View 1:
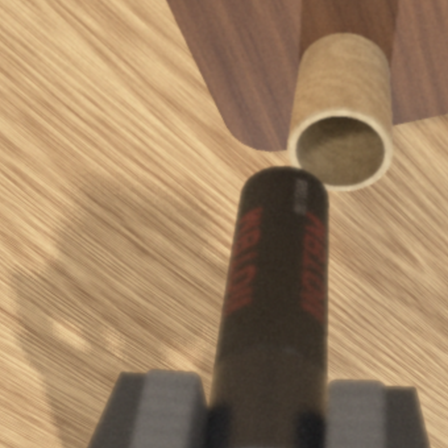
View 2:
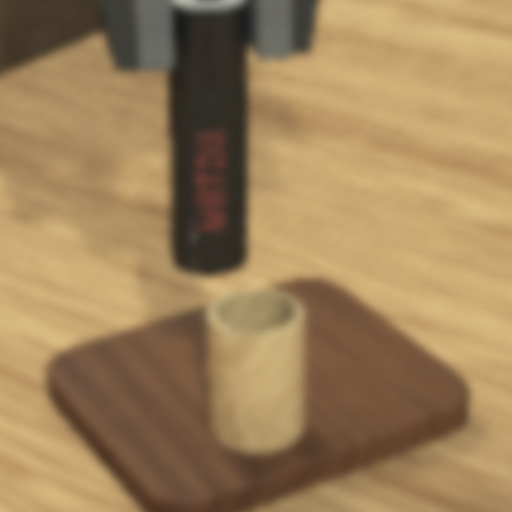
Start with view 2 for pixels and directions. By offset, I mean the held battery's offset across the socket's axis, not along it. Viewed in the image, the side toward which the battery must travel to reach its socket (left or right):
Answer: Right

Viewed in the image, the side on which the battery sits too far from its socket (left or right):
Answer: Left

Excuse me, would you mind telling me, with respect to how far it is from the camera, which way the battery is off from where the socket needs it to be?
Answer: Too near the camera

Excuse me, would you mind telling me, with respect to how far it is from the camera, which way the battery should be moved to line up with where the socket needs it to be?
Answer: Farther from the camera

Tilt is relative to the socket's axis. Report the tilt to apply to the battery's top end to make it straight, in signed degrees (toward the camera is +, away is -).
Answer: +2°
